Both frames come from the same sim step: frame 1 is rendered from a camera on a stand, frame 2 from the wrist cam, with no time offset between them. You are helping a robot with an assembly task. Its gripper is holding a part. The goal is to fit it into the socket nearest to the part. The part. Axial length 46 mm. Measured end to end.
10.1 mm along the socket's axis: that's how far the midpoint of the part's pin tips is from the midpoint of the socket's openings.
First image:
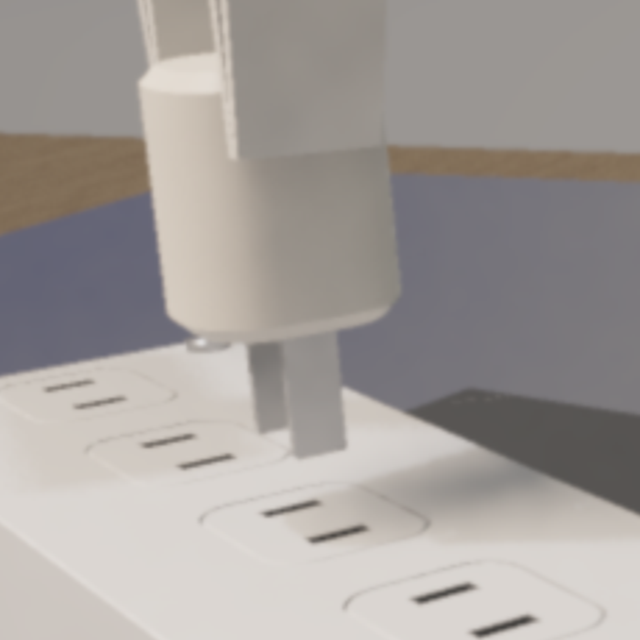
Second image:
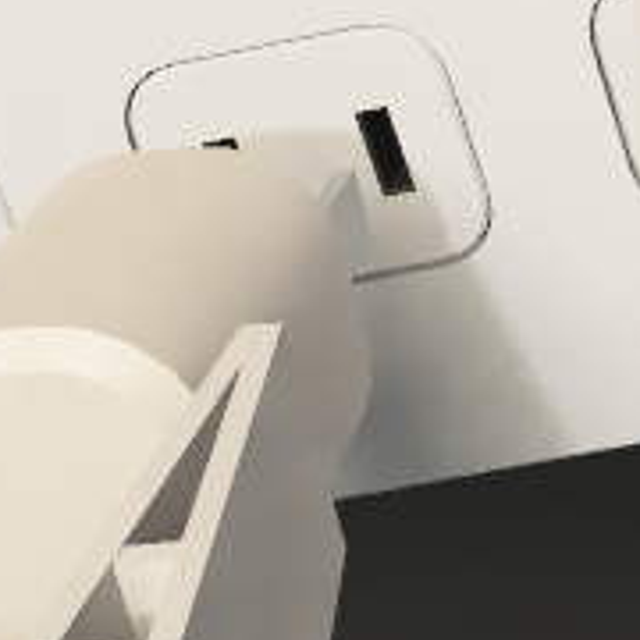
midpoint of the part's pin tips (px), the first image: [301, 441]
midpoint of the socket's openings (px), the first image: [314, 521]
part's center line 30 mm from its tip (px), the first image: [273, 194]
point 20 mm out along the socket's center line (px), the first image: [300, 360]
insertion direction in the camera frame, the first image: [0.02, 0.97, 0.24]
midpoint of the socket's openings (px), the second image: [309, 167]
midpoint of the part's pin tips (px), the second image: [274, 214]
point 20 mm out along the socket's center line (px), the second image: [233, 282]
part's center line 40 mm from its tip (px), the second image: [79, 485]
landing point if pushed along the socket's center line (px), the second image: [310, 159]
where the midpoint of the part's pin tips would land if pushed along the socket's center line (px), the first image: [308, 521]

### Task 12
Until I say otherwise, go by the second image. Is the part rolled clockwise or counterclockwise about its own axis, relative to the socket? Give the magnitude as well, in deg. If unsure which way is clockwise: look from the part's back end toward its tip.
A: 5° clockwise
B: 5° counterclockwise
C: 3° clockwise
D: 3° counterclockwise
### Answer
A

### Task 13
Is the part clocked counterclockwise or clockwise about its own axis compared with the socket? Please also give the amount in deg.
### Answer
clockwise, 5°

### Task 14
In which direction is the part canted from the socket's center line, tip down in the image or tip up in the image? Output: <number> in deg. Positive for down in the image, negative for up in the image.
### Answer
1

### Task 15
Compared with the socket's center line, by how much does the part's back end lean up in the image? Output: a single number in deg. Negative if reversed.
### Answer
1
